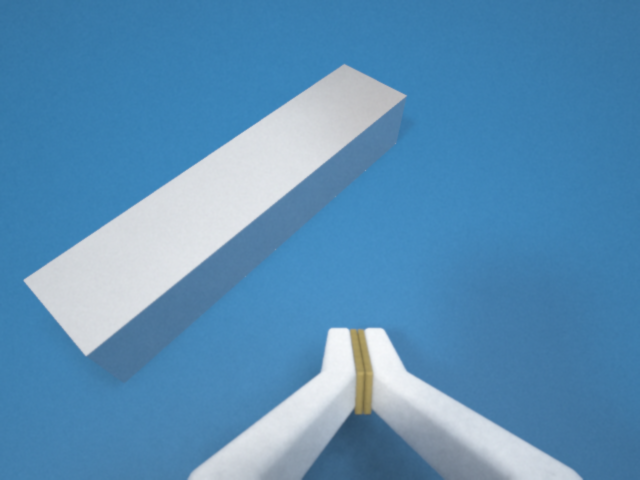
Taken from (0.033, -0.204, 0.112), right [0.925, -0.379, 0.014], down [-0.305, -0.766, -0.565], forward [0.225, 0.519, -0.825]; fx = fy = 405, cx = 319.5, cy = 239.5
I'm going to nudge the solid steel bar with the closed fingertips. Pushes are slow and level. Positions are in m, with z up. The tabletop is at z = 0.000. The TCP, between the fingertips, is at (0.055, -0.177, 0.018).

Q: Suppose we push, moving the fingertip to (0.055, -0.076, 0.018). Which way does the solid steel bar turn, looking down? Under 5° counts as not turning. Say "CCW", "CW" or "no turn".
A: CCW

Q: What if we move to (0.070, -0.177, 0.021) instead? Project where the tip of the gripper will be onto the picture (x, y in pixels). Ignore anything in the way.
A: (412, 320)

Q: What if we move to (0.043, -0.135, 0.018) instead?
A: (254, 229)

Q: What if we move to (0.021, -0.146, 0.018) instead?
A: (187, 289)
